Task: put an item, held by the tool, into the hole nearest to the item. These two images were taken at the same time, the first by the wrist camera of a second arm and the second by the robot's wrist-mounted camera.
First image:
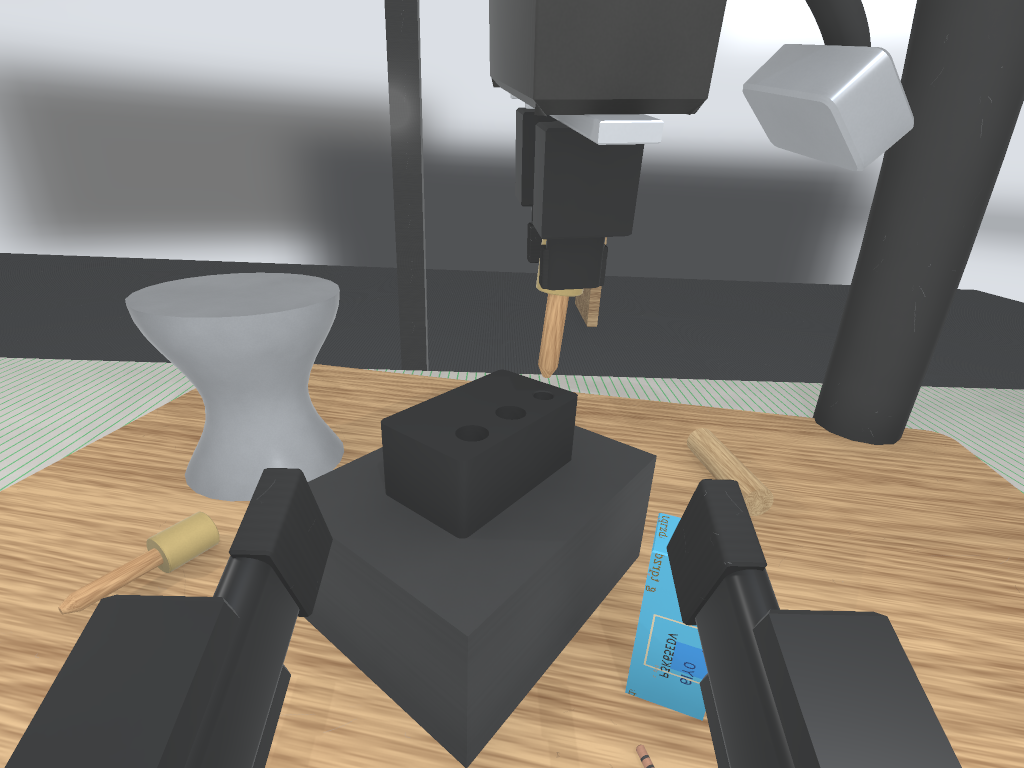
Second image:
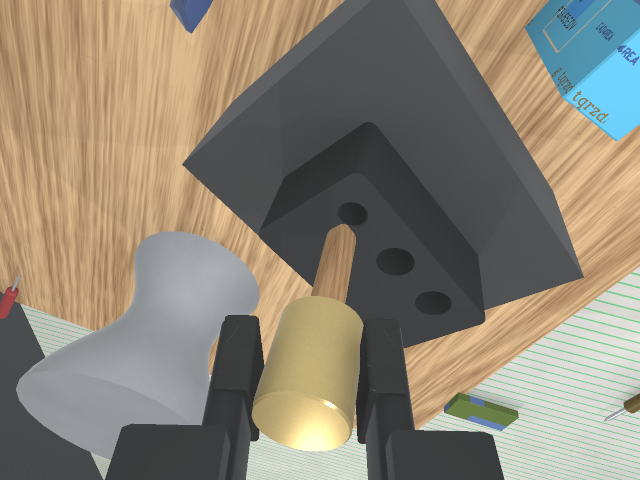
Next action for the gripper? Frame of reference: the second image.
Swing the item's tail end 4° farther from the camera, pivoting on its tip. Shift the item 1.8 mm right and 1.0 mm farther from the camera. Then push it straight in.
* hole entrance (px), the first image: [543, 395]
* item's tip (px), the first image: [546, 376]
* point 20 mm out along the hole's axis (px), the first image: [546, 356]
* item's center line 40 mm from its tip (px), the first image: [558, 295]
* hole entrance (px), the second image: [352, 215]
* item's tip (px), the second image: [343, 228]
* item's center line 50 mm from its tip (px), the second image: [316, 349]
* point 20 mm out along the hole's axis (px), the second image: [343, 254]
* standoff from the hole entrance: 9.2 mm
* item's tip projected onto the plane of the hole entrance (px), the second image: [347, 211]
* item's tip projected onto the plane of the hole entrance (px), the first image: [545, 393]
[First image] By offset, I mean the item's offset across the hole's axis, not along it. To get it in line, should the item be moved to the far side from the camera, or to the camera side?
To the camera side, 1.9 mm.
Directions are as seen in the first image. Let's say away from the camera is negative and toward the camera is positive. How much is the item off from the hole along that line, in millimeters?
-1.9 mm
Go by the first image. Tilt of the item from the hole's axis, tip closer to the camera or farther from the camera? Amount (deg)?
0°
